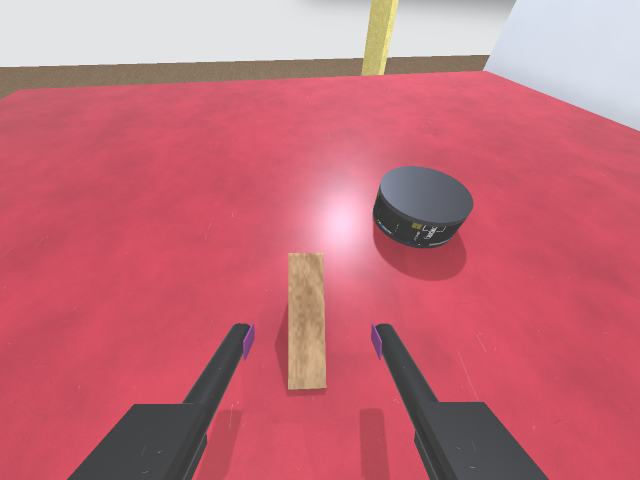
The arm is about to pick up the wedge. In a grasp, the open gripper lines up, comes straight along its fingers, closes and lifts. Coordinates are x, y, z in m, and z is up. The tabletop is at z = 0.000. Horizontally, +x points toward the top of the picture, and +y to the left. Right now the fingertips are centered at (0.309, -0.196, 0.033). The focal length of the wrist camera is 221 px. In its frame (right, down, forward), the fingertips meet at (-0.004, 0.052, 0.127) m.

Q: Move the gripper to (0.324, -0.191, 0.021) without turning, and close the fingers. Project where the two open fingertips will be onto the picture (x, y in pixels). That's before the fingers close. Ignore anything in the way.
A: (255, 312) and (357, 313)

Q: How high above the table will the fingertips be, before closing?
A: 0.021 m

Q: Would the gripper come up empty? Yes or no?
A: No

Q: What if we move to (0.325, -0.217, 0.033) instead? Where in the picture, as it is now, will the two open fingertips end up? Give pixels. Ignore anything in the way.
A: (293, 305) and (401, 306)

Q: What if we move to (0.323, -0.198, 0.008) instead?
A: (269, 322) and (365, 323)
